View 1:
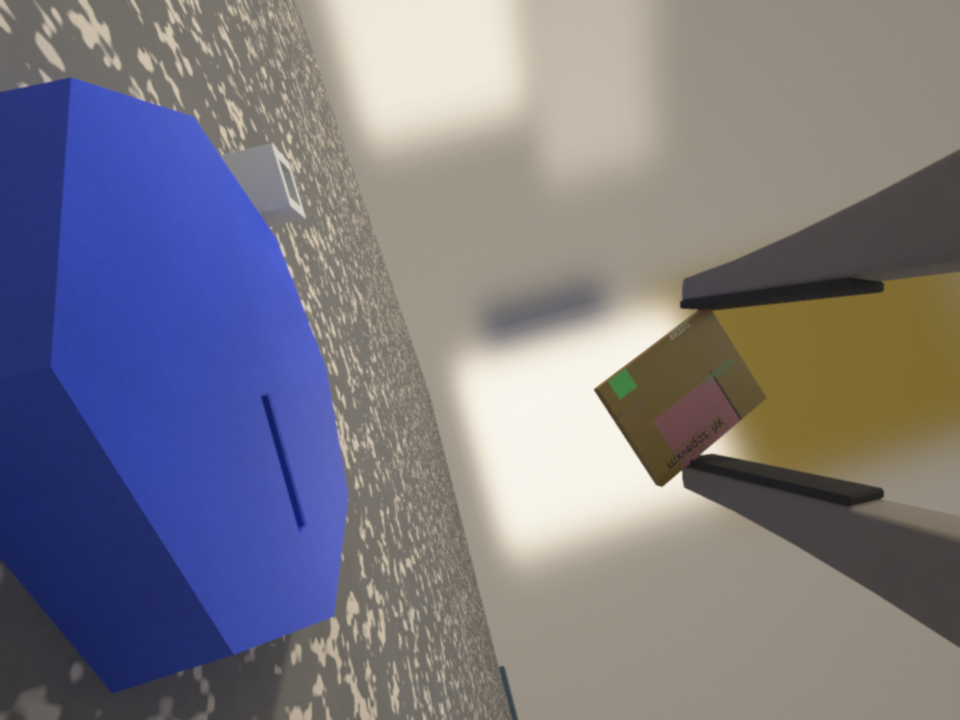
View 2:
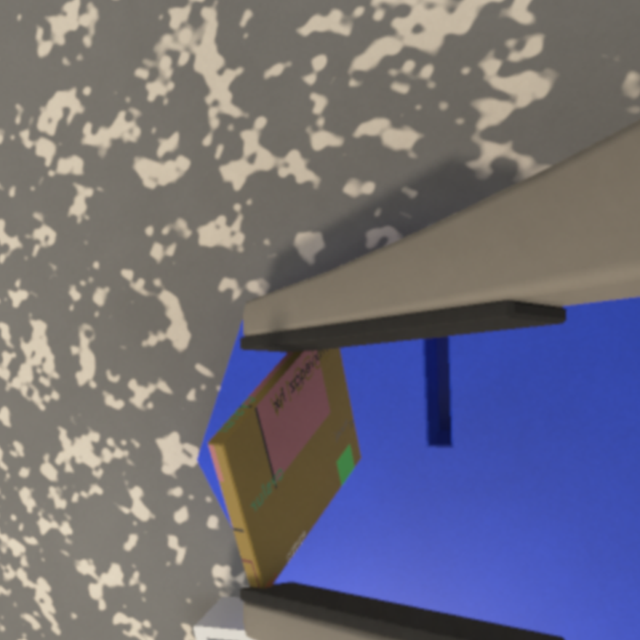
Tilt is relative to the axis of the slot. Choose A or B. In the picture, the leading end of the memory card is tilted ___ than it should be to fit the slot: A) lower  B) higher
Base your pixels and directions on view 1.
A

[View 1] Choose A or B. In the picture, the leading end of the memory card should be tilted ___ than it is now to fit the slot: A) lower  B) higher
B

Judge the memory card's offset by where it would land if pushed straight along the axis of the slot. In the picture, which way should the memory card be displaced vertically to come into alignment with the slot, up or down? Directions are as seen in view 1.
Up

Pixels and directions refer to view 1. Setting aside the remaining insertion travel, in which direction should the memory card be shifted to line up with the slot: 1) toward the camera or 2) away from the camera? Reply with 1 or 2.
1

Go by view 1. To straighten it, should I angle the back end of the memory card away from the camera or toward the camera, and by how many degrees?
Toward the camera, 5.4 degrees

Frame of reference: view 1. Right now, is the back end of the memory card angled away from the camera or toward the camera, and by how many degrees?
Away from the camera, 5.4 degrees

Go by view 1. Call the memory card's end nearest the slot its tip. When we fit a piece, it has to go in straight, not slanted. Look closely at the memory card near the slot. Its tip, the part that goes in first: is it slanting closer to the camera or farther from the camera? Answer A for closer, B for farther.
A
